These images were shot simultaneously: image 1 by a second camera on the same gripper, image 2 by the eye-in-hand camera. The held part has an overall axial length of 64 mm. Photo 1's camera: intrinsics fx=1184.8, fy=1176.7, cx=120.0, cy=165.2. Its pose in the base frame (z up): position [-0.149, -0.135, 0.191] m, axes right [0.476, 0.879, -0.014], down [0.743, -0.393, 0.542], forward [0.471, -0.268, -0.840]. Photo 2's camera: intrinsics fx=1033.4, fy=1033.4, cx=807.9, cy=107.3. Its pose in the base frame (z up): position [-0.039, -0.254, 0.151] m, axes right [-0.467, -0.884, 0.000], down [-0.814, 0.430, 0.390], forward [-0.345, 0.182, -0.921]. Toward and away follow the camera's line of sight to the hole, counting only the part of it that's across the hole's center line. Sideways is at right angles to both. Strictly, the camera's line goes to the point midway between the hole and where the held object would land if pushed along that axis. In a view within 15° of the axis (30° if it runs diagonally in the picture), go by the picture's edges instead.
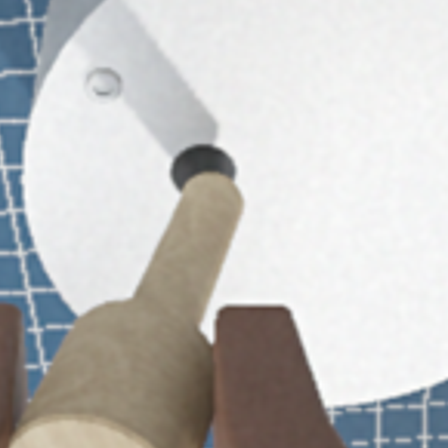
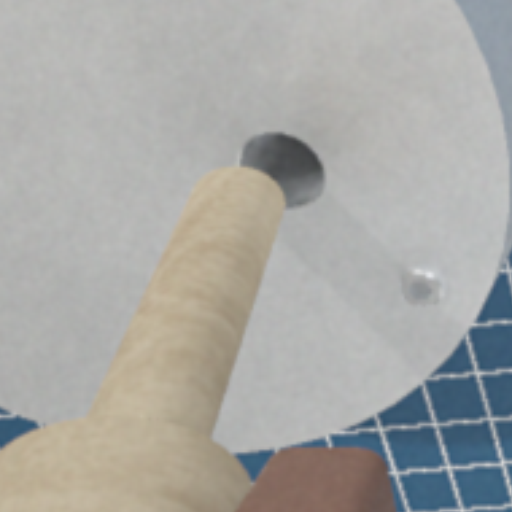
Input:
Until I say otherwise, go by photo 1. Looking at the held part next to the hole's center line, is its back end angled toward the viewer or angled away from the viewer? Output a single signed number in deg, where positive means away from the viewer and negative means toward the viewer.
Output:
-8
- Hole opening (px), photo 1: (203, 172)
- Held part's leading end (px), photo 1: (213, 201)
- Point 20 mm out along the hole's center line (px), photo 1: (209, 252)
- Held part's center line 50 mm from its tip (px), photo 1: (125, 407)
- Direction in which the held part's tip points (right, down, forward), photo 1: [0.26, -0.43, 0.87]
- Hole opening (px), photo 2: (281, 171)
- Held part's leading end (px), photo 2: (238, 202)
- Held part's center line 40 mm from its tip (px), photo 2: (129, 481)
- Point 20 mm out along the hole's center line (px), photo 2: (188, 259)
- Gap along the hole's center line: 7.8 mm
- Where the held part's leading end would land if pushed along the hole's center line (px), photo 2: (271, 171)
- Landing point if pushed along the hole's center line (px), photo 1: (210, 173)
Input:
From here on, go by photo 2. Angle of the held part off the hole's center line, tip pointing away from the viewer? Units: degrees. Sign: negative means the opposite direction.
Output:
7
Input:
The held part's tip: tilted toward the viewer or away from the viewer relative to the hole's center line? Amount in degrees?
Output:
Away, 7°
